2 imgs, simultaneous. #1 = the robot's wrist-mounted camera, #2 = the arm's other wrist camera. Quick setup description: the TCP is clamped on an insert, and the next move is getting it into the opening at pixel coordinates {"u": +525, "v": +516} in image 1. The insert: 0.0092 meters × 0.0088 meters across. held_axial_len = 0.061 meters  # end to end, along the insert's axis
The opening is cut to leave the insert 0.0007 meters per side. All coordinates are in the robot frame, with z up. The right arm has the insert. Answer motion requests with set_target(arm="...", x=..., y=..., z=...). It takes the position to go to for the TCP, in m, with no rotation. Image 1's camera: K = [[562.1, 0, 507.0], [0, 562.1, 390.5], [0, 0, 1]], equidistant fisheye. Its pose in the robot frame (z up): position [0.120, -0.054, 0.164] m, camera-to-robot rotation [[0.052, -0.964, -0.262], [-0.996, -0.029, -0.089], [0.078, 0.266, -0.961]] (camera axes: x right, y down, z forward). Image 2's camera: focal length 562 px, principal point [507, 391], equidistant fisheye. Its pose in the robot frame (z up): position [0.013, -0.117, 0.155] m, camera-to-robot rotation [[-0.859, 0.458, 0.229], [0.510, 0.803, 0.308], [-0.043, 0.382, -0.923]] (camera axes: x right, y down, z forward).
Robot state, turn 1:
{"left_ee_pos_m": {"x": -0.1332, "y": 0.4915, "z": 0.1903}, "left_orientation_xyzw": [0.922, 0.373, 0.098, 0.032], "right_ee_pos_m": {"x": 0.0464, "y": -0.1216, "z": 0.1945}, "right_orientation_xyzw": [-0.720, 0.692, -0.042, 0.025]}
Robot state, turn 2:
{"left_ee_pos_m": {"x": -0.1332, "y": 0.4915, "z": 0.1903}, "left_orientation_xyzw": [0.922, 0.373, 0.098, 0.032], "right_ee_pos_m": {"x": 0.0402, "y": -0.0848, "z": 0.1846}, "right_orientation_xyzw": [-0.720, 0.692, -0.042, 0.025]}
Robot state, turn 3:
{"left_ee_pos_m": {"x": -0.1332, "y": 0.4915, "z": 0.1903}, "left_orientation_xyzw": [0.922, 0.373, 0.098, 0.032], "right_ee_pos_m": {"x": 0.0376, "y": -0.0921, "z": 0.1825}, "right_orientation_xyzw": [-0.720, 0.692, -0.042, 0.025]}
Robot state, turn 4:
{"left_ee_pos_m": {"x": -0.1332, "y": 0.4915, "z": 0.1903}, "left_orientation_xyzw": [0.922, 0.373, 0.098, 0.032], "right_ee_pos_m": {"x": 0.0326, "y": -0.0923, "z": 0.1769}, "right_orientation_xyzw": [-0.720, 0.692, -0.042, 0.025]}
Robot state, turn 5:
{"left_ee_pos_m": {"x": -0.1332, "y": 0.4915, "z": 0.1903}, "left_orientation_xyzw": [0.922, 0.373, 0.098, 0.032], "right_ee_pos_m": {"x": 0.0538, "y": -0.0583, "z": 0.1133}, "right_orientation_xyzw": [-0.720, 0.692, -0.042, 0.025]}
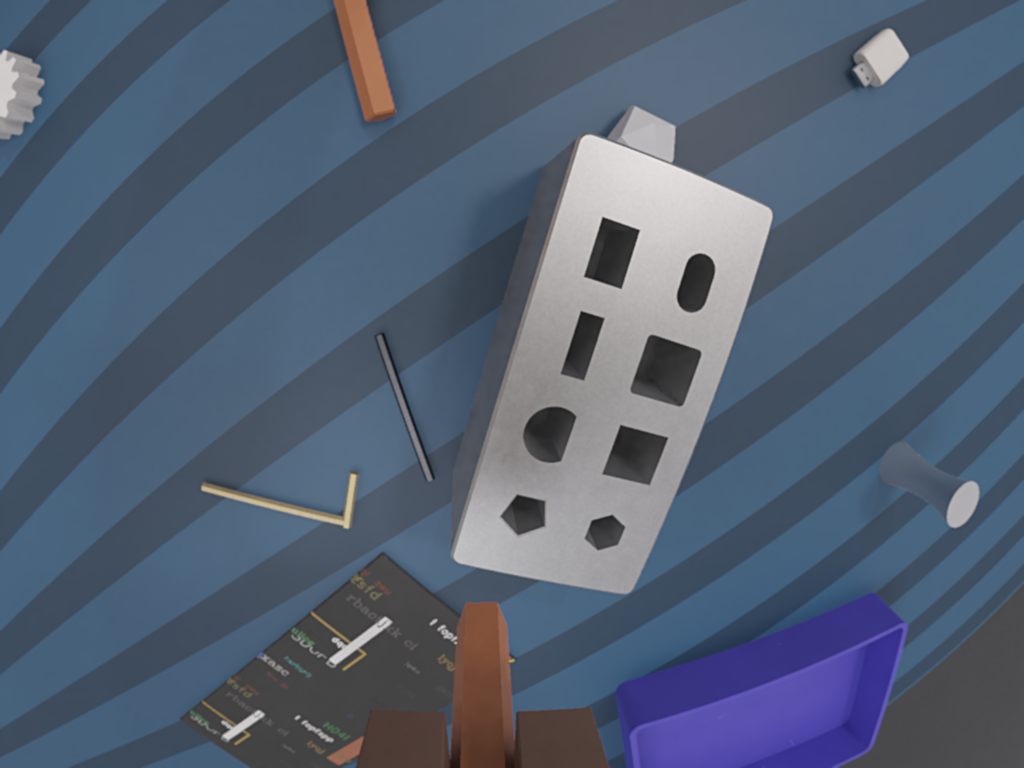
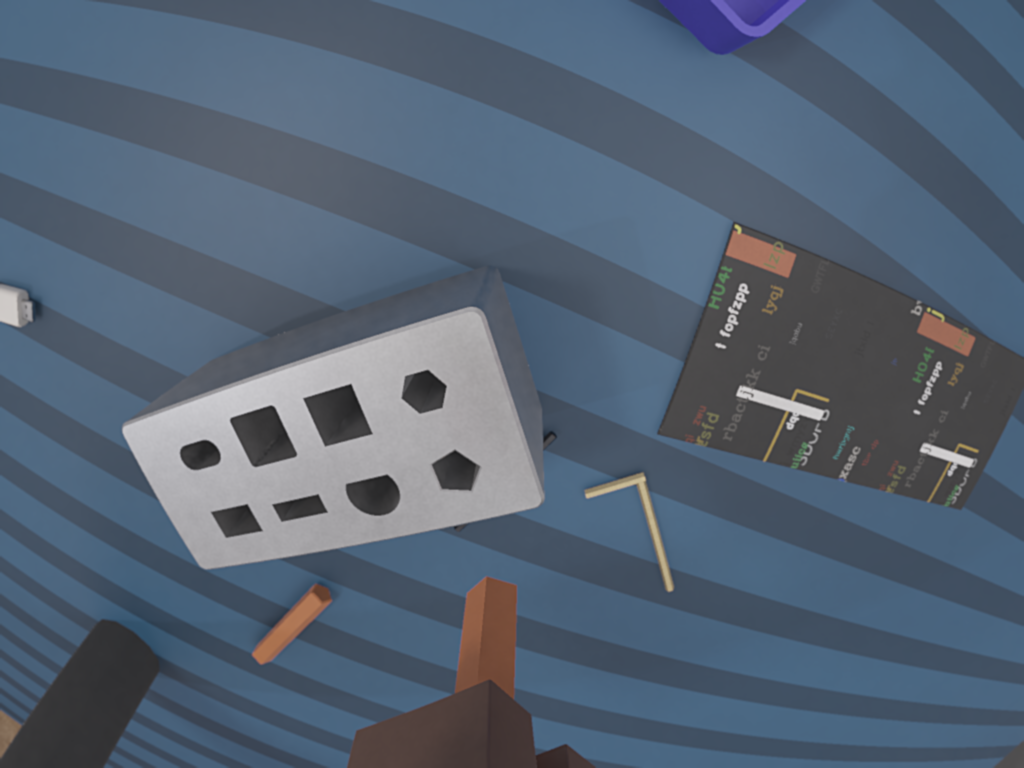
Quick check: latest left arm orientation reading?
[0.922, 0.373, 0.098, 0.032]
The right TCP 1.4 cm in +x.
set_target(arm="right", x=0.0678, y=-0.0583, z=0.1133)
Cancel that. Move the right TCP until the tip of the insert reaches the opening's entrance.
set_target(arm="right", x=0.0594, y=-0.0693, z=0.0826)
